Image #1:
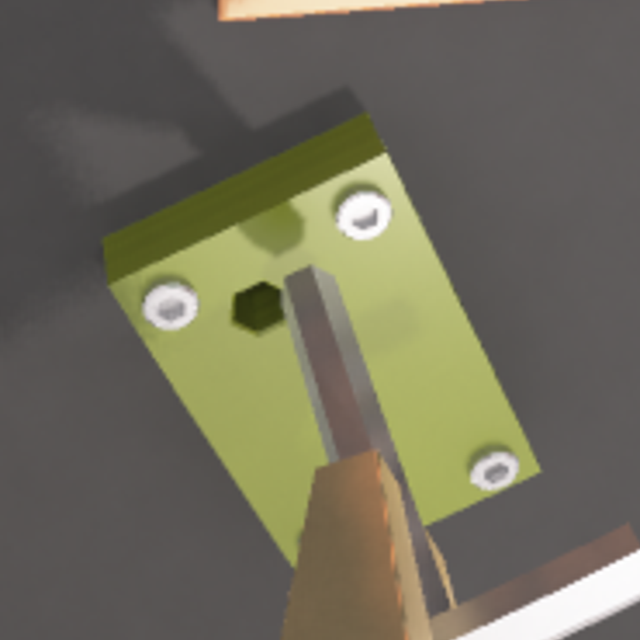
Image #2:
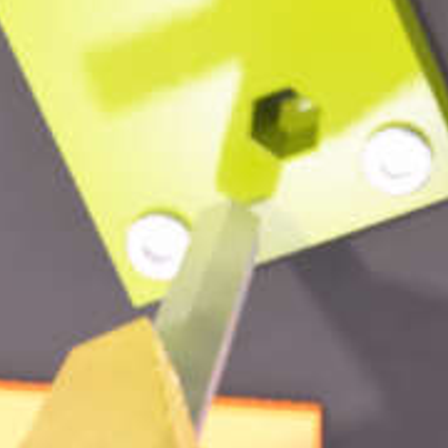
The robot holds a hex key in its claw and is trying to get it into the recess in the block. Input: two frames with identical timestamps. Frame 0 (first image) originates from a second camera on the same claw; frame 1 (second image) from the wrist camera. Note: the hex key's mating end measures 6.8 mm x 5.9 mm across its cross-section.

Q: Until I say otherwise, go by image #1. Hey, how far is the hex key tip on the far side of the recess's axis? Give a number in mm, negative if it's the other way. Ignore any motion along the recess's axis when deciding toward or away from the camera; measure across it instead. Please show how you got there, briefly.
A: Image #1: tip at (307, 287), recess at (261, 308)
Image #2: tip at (229, 228), recess at (284, 125)
Let g be the gap along the axis, d the offset away from image #1's camera, and s the offset to the right in image #1
s ≈ 5.9 mm
In image #1 it looks -1.0 mm out along the axis: 0.59 g + 0.81 d - 0.02 s = -1.0
In image #2 it looks 10.8 mm out along the axis: 0.35 g - 0.81 d + 0.47 s = 10.8
Solving: g = 7.6 mm, d = -6.6 mm
=> -6.6
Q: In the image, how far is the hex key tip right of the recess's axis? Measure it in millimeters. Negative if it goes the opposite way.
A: 5.9
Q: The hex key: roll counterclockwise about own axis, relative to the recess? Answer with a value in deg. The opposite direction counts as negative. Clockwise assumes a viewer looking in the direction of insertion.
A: 1
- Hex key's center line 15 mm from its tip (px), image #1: (332, 365)
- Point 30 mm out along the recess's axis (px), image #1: (305, 470)
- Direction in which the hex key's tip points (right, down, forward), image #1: [-0.15, -0.37, 0.92]
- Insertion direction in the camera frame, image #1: [-0.15, -0.37, 0.92]
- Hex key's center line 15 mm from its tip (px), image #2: (205, 295)
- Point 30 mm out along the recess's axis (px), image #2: (243, 248)
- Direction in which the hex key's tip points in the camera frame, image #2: [0.16, -0.25, 0.95]
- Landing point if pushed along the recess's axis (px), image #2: (240, 198)
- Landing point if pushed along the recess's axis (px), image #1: (295, 251)
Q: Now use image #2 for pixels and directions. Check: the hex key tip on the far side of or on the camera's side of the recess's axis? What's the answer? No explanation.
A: Far side
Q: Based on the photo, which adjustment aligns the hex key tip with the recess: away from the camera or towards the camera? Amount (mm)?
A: 8.7 mm towards
